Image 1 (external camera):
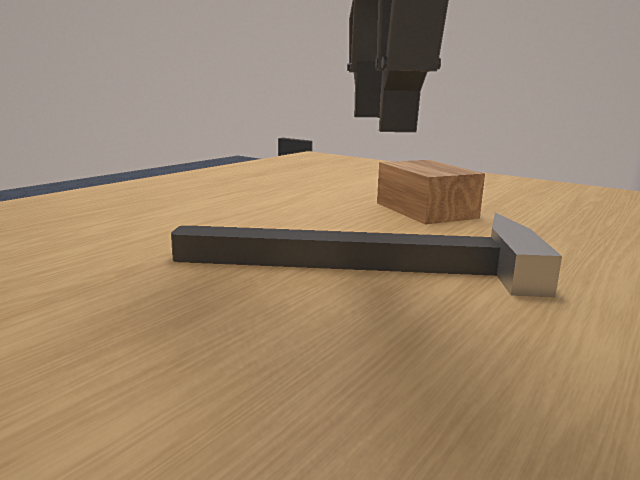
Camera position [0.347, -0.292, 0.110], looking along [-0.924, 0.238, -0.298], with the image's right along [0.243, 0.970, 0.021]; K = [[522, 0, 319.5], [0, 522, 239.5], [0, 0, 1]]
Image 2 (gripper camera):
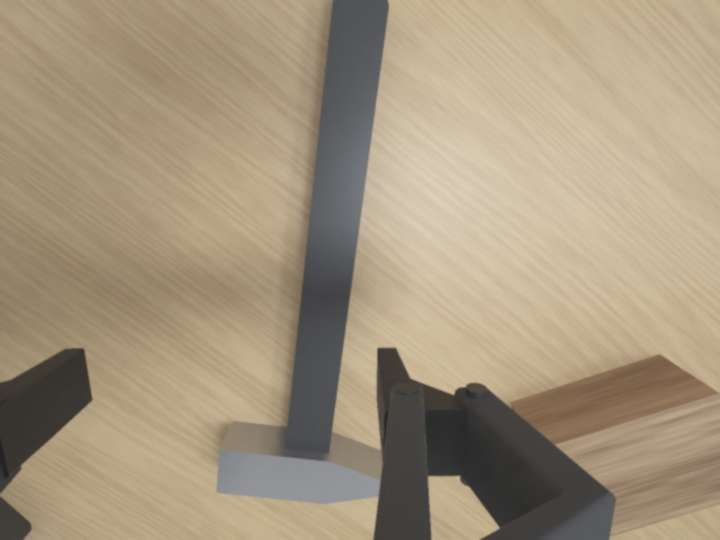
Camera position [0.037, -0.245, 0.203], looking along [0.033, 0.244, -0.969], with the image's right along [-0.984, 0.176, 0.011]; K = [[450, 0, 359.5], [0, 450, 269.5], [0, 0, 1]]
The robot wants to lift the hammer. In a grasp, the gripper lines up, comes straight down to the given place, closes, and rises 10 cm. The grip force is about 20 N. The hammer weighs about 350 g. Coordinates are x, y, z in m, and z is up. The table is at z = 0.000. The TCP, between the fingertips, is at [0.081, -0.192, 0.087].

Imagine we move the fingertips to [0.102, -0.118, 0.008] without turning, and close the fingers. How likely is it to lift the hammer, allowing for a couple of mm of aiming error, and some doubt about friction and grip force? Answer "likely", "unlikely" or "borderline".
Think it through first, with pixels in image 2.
Open fingertips: [188, 442] and [353, 441]
Their height above the table: 0.008 m
Way in: a finger hits the hammer at [353, 475].
Answer: unlikely

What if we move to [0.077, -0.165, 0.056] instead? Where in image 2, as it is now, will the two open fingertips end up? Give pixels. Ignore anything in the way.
[172, 399] and [396, 399]

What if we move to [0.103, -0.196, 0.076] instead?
[35, 357] and [301, 357]

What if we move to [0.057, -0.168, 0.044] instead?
[234, 367] and [443, 366]

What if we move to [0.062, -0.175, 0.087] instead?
[172, 417] and [451, 416]
